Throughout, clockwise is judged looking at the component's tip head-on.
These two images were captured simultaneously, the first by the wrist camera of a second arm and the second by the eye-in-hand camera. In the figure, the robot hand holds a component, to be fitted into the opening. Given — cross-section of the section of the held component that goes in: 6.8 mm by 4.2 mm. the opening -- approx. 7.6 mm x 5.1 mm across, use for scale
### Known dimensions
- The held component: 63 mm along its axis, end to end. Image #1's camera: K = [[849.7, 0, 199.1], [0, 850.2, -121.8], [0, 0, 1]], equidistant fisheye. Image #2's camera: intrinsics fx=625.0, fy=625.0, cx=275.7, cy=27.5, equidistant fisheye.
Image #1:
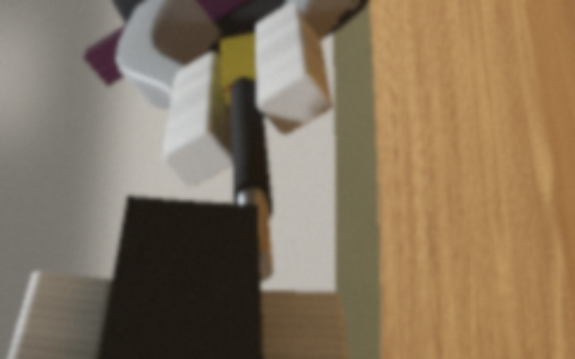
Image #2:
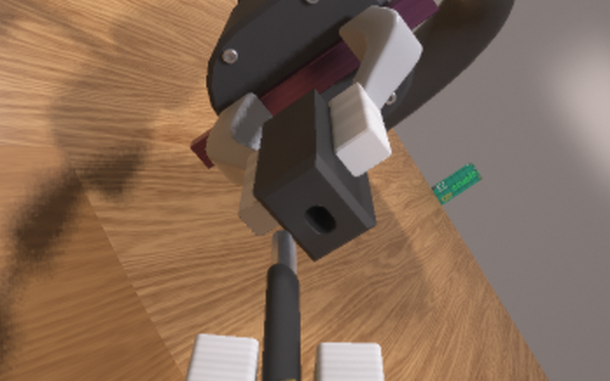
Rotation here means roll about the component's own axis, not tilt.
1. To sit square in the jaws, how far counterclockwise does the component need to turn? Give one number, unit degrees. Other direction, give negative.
23

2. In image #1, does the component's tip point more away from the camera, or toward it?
Toward
